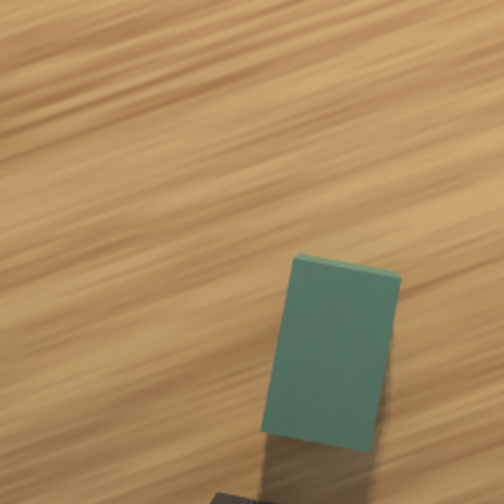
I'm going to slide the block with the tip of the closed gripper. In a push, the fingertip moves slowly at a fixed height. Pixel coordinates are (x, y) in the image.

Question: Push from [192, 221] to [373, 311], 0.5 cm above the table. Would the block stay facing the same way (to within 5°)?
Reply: No
